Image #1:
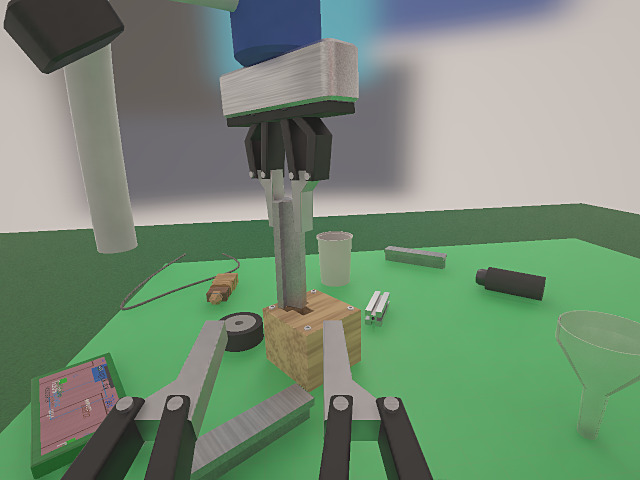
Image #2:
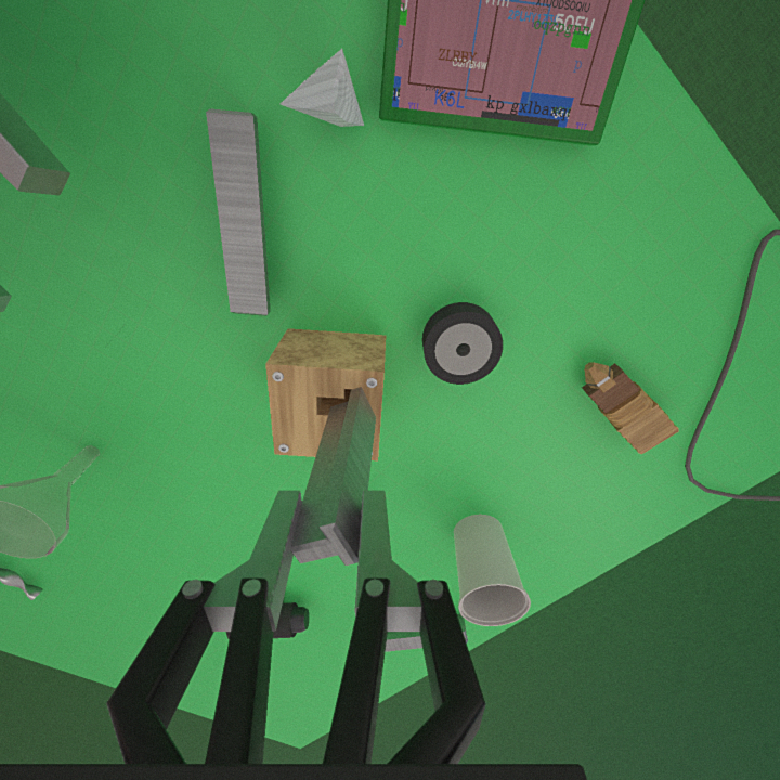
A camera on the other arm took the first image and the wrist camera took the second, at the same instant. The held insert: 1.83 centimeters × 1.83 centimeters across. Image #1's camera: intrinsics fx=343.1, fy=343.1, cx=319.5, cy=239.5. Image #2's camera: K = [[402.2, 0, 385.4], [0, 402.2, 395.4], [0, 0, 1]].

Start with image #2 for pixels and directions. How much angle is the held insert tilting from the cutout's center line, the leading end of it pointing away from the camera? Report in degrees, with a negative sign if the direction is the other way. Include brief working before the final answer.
Leading end at (351, 406)
50 mm back along its center line: (336, 477)
If it were straight, that would be at (339, 478)
The difference has a component of 0.5 px farther from the camera
At about 2.02 px/mm, that's 0.5 / 2.02 = 0.2 mm
Its back end leans asin(0.2 / 50) = 0° that way
Final answer: 0

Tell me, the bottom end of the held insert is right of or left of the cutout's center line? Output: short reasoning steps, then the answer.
Leading end at (351, 406), cutout at (338, 407)
Gap along the axis ≈ 0.3 mm
Pushed straight in, it lands at (351, 406)
Its miss has a component of 12.6 px right
Scale that way ≈ 2.09 px/mm
Offset = 12.6 / 2.09 = 6.0 mm
Final answer: right

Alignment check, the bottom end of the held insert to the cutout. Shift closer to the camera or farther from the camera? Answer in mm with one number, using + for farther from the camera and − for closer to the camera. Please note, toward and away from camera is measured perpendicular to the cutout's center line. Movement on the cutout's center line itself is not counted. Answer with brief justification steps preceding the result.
Image #2: leading end at (351, 406), cutout at (338, 407)
Image #1: leading end at (294, 305), cutout at (300, 308)
Let g be the gap along the axis, d the offset away from image #2's camera, and s the offset to the right in image #2
s ≈ 6.0 mm
In image #2 it looks -1.8 mm out along the axis: 0.55 g + 0.84 d - 0.02 s = -1.8
In image #1 it looks 2.2 mm out along the axis: 0.89 g + 0.21 d + 0.4 s = 2.2
Solving: g = 0.3 mm, d = -2.2 mm
Final answer: +2.2

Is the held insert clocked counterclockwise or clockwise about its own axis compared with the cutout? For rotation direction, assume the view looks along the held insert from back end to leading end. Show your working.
Across its leading end, its midline runs from (336, 411) to (366, 401)
Matched to the cutout, that would run from (335, 405) to (368, 407)
So it's rolled about 25° counterclockwise
Final answer: counterclockwise
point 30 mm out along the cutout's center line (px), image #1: (298, 271)
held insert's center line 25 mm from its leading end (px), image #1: (292, 275)
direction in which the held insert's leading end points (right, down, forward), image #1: [0.01, 0.96, 0.29]
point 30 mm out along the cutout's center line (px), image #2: (330, 446)
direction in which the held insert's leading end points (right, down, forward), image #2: [0.04, -0.51, 0.86]
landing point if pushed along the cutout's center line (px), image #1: (294, 306)
